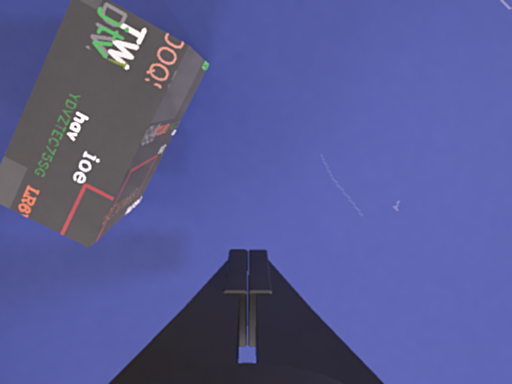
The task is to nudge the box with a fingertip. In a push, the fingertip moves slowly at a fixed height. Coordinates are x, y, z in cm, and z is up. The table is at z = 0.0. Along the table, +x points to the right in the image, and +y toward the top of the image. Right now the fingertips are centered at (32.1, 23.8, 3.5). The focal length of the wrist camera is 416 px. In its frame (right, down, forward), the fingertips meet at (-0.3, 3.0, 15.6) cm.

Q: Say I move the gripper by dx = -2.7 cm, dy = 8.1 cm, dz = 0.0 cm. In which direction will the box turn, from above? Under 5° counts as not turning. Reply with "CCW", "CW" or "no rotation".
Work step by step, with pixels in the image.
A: The push goes from (248, 271) to (165, 45).
In the image, it goes mostly up.
The center of mass is at (116, 119). Projected to the push's height, it's at (111, 120).
The push's line passes right of the center of mass.
Pushing up, right of the center of mass, turns it counterclockwise.
Answer: CCW

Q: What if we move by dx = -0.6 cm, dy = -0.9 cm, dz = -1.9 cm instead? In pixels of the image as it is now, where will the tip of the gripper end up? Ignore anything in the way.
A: (232, 274)

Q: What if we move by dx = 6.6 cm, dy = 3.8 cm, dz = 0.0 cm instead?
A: (430, 171)

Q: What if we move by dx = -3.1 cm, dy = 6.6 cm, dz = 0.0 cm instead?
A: (156, 90)
